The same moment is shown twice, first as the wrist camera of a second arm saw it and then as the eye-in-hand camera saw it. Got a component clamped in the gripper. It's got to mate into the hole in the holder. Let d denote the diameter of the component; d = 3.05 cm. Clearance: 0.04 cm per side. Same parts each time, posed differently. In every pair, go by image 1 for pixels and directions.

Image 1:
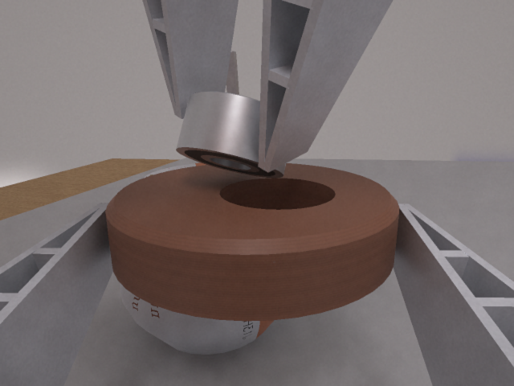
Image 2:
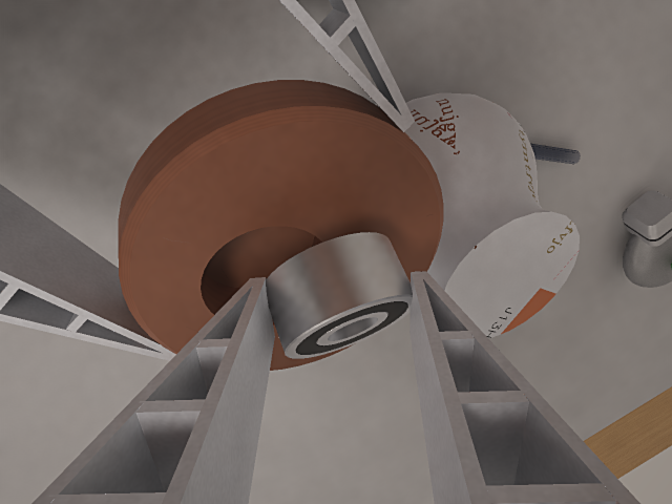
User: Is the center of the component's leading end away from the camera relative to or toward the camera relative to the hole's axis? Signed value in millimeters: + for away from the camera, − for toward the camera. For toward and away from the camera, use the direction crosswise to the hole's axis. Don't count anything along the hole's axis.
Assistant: 4.7

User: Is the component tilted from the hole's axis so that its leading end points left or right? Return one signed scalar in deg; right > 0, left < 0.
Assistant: -13.6

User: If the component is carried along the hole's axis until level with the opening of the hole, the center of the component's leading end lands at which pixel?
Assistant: (230, 187)

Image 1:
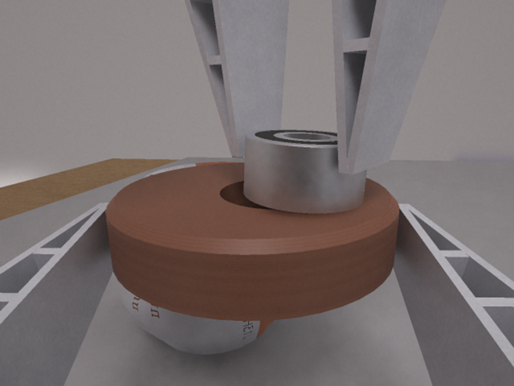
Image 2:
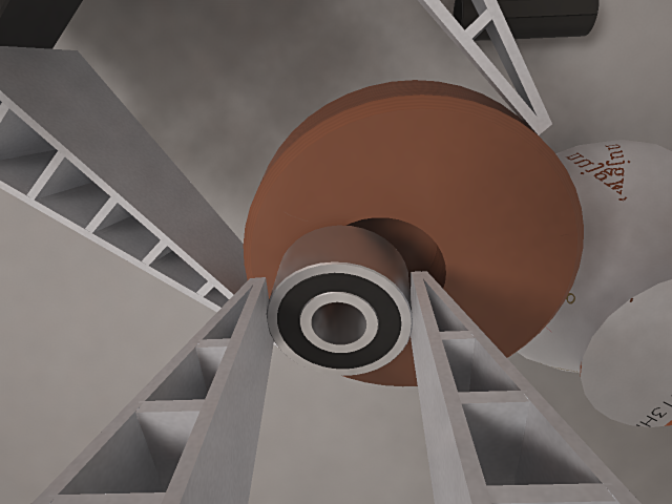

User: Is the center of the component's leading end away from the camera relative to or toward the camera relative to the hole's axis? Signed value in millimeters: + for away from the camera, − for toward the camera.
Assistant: -4.8

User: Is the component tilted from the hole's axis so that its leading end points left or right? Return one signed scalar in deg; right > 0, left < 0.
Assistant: -2.6

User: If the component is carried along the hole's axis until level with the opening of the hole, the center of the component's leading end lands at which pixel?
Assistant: (302, 197)

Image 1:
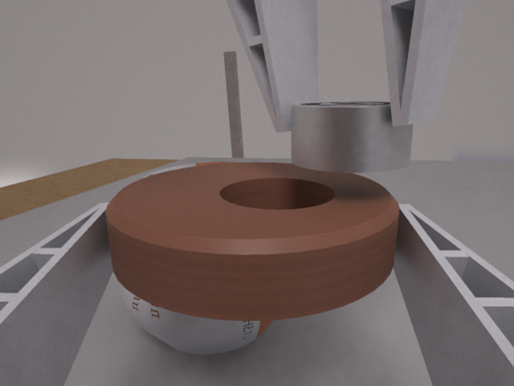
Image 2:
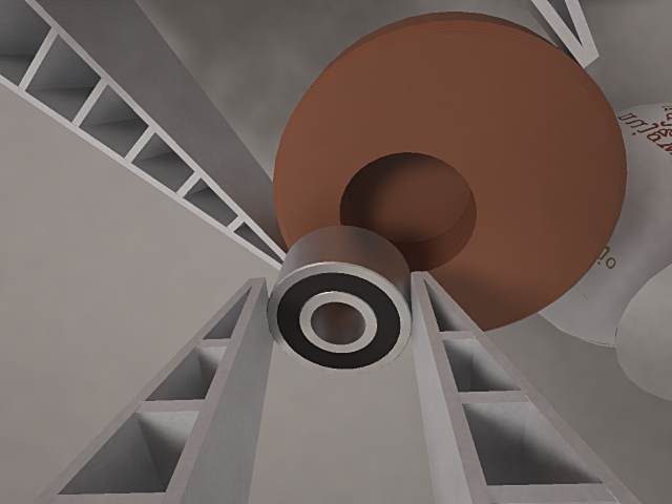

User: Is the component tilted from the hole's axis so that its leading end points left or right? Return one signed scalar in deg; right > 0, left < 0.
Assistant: 0.9

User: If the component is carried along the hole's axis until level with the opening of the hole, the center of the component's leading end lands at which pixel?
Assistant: (346, 191)
